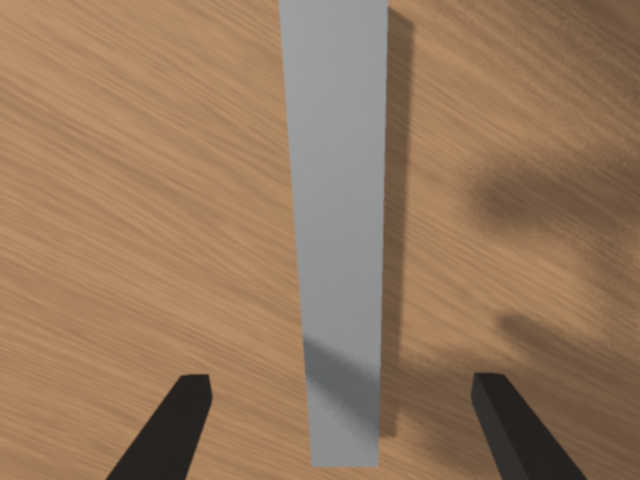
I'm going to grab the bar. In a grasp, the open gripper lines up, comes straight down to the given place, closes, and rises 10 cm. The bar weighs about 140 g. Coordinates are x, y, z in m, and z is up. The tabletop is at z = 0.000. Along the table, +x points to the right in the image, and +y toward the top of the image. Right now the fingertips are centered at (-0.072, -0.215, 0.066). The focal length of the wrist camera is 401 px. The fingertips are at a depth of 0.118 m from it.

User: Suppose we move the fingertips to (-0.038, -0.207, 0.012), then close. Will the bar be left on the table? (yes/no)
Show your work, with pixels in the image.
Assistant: Open fingertips: (327, 276) and (518, 273)
Their height above the table: 0.012 m
Way in: a finger hits the bar at (314, 302).
Answer: yes

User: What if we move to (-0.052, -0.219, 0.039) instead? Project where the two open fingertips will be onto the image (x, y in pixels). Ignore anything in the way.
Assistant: (289, 339) and (505, 338)

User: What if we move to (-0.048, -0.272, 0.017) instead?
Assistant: (305, 403) and (473, 403)
